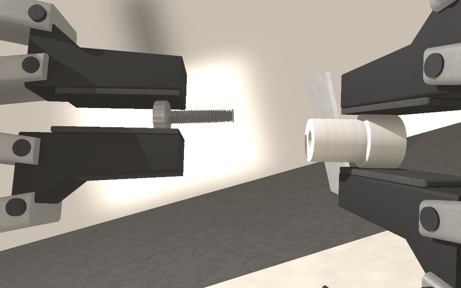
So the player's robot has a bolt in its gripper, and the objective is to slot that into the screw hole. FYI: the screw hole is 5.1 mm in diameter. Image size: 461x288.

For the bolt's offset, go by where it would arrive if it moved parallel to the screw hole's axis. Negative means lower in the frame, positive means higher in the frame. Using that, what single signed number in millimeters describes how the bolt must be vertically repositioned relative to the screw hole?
-6.4 mm

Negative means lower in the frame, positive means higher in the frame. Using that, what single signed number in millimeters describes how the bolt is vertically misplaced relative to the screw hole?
+6.4 mm

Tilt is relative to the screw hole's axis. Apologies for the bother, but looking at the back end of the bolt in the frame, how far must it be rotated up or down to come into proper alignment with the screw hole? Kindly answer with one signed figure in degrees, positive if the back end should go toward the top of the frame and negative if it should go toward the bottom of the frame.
+2°

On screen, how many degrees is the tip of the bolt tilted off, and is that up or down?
2°, up
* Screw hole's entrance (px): (309, 140)
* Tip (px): (233, 115)
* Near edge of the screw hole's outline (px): (311, 140)
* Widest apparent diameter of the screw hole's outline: 18 px
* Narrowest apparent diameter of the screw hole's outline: 4 px
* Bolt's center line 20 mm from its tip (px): (163, 117)
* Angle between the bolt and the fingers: 5°
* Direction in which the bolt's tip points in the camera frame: [1.00, -0.02, -0.06]

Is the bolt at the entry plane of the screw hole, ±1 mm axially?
No
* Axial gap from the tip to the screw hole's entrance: 21.3 mm
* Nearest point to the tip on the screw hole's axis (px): (233, 138)
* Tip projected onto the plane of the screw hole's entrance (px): (308, 117)
